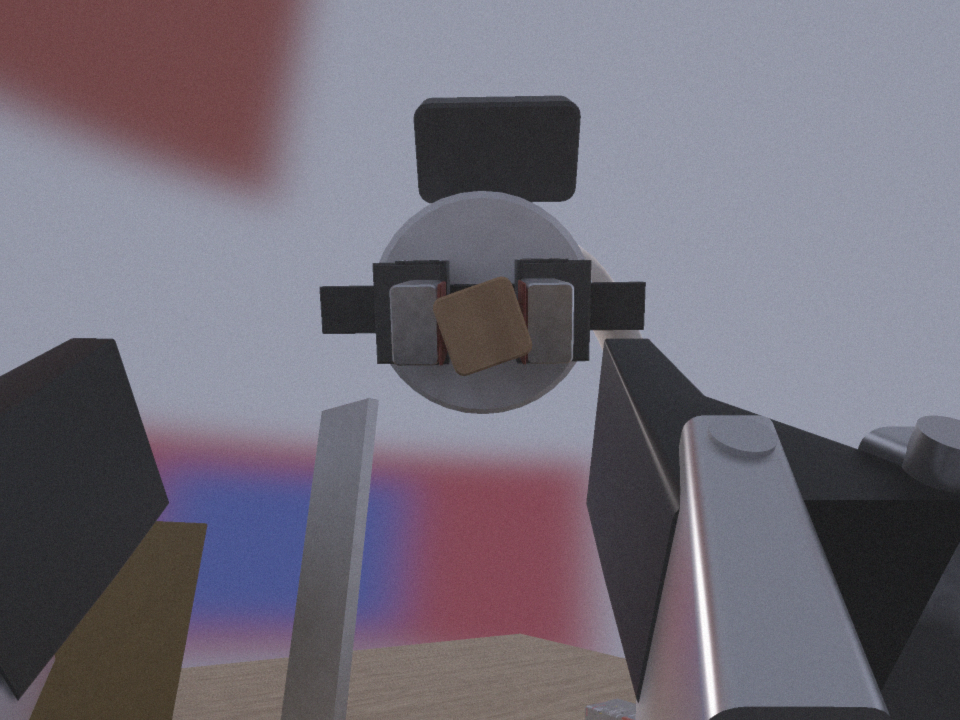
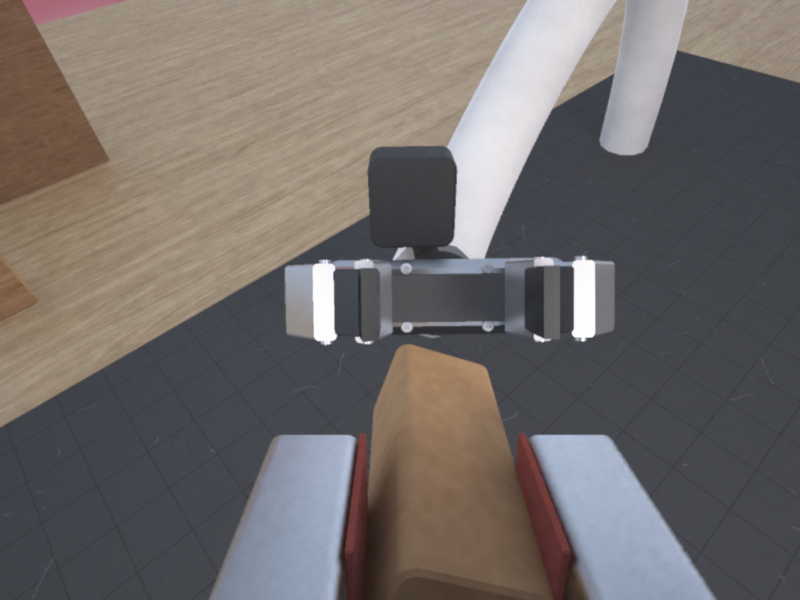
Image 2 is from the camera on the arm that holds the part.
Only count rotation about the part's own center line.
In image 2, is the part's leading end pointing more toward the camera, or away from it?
Away
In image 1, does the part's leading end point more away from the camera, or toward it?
Toward
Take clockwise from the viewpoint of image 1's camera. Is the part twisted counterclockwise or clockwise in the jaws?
Counterclockwise
